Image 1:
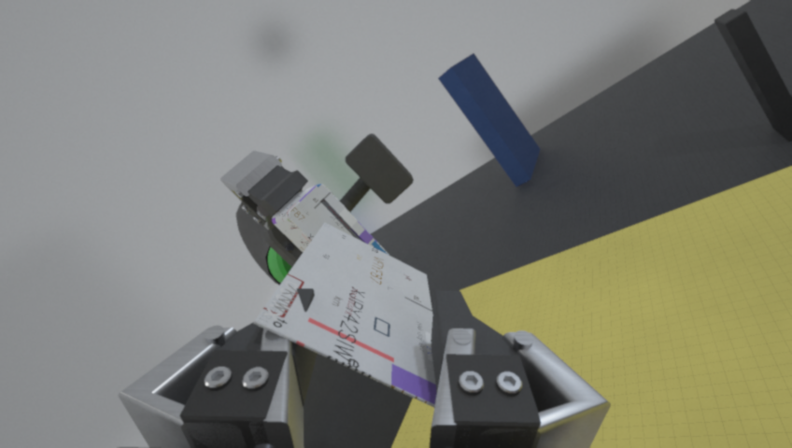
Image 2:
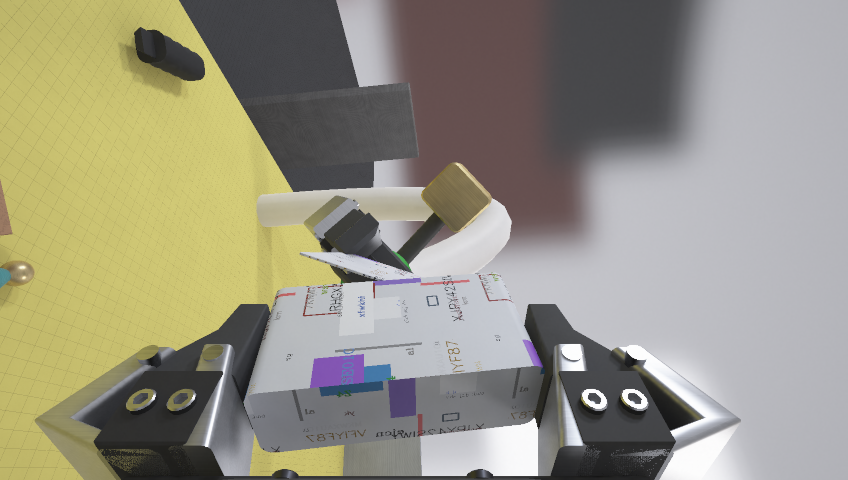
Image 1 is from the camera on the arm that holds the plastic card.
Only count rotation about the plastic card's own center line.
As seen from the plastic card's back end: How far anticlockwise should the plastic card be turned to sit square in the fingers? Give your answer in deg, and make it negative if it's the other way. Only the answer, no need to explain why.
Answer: 28

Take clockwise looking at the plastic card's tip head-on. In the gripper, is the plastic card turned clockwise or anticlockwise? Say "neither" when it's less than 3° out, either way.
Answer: Anticlockwise

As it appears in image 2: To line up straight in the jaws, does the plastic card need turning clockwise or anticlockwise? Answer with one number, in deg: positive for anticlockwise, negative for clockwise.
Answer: -28
